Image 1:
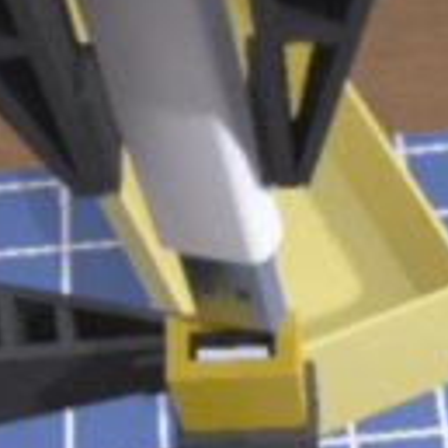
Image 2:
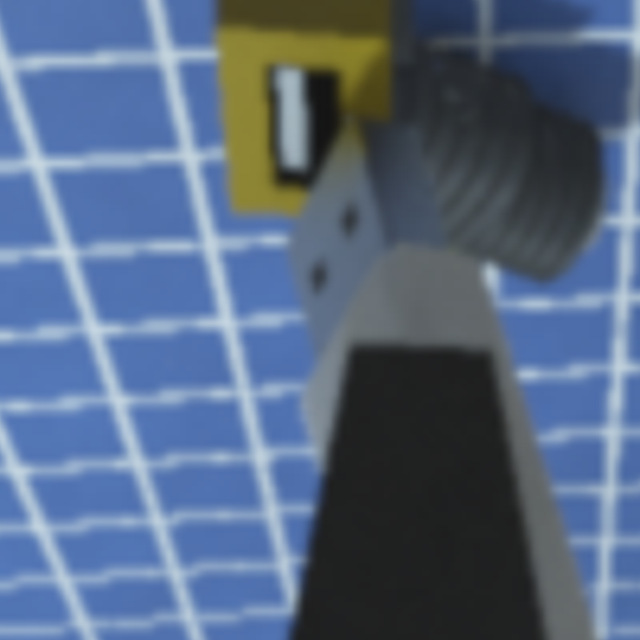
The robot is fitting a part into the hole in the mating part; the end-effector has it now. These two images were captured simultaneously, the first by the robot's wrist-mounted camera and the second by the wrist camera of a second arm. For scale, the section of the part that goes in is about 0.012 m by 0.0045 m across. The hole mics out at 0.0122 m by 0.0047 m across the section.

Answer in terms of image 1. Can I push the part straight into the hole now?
No. Swing the part's tail end 3.5° right and 14.6° closer to the camera, pivoting on its tip. Twist it 23.1° counterclockwise, as seen from its tail end. Move the part 2.3 mm left and 2.3 mm closer to the camera. Then guide it straight in.
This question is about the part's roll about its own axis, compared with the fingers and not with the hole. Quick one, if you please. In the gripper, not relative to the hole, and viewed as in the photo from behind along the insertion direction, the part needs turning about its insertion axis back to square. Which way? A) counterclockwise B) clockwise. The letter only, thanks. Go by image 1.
A
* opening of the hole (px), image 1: (232, 344)
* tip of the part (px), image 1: (242, 315)
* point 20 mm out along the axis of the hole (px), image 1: (208, 245)
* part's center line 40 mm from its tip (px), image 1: (155, 19)
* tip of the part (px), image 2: (347, 185)
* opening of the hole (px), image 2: (306, 131)
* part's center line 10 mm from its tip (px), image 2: (381, 307)
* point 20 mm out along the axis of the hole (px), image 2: (296, 404)
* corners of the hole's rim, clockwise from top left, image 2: (264, 63), (342, 69), (344, 193), (272, 188)
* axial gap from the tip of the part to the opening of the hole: 2.6 mm
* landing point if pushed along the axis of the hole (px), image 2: (348, 152)
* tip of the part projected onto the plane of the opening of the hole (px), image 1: (245, 327)
